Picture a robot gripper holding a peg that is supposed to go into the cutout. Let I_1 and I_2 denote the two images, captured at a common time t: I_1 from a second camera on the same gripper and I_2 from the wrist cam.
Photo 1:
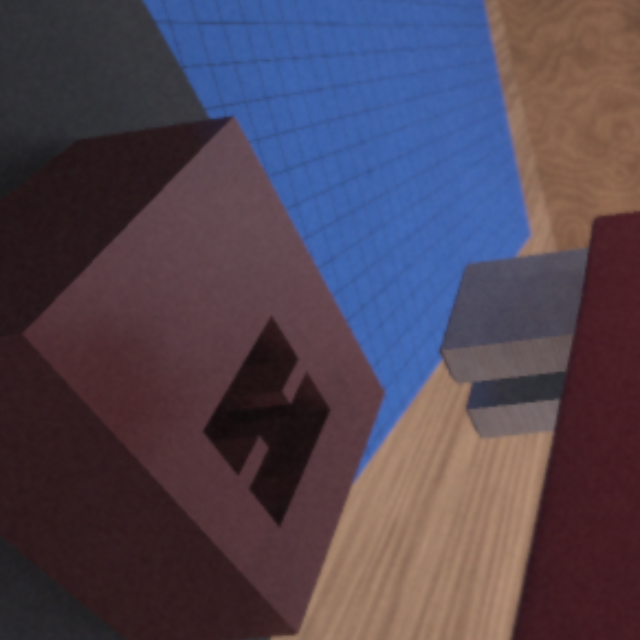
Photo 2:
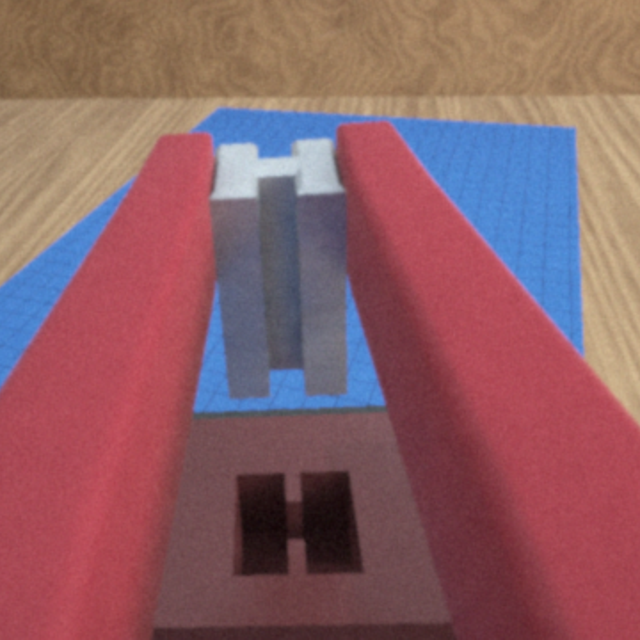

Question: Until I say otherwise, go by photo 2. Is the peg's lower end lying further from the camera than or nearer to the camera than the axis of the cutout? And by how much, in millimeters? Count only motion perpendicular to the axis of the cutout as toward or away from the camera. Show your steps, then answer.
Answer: Photo 2: leading end at (286, 363), cutout at (294, 519)
Photo 1: leading end at (469, 350), cutout at (275, 419)
Let g be the gap along the axis, d the offset away from photo 2's camera, and s the offset to the right in photo 2
s ≈ -0.1 mm
In photo 2 it looks 27.6 mm out along the axis: 0.64 g + 0.77 d = 27.6
In photo 1 it looks -7.7 mm across the axis (down is positive): -0.73 d + 0.69 s = -7.7
Solving: g = 30.5 mm, d = 10.5 mm
=> Further, 10.5 mm
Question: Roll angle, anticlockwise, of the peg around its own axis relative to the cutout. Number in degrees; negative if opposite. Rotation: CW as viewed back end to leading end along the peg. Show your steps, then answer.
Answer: Across its leading end, its midline runs from (236, 365) to (335, 361)
Matched to the cutout, that would run from (236, 365) to (335, 361)
So it's rolled about 0°
=> 0
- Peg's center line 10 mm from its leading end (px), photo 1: (526, 343)
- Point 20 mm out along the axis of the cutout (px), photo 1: (393, 405)
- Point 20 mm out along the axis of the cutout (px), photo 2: (290, 444)
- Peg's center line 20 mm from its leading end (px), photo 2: (281, 274)
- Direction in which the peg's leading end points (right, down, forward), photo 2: [0.08, 0.89, 0.45]
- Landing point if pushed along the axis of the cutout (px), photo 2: (292, 478)
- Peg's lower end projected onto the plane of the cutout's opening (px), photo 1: (299, 371)
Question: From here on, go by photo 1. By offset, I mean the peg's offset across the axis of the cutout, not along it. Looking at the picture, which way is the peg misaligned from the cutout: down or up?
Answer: Up
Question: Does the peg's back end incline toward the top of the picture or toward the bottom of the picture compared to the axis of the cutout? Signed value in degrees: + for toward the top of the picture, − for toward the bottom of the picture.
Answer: 0
